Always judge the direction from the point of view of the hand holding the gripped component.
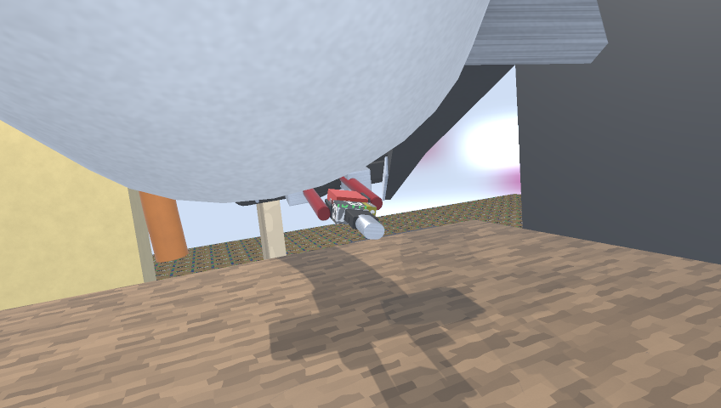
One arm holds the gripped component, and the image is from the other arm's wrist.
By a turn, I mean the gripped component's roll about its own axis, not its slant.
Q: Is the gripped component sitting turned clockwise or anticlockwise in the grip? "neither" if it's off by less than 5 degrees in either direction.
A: anticlockwise
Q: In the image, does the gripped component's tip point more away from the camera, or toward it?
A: toward
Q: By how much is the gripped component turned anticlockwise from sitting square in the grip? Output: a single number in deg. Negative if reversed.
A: 15
